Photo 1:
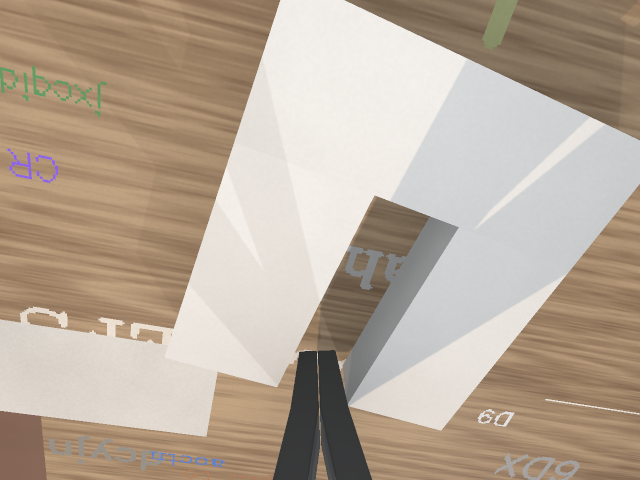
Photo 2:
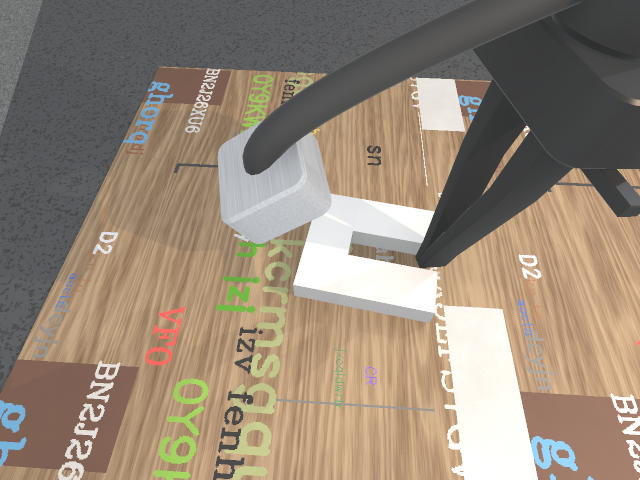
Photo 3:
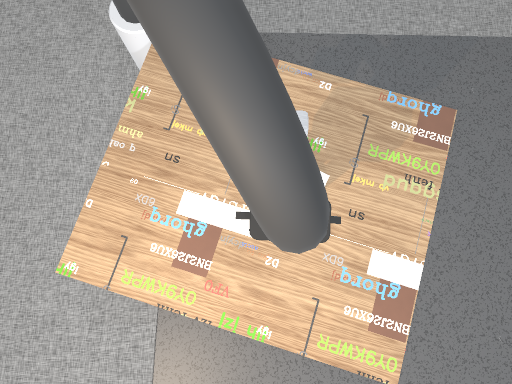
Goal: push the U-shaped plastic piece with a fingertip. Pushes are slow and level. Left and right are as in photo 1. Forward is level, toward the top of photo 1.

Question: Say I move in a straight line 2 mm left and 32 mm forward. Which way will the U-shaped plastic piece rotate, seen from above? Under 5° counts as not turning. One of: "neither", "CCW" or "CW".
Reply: CW
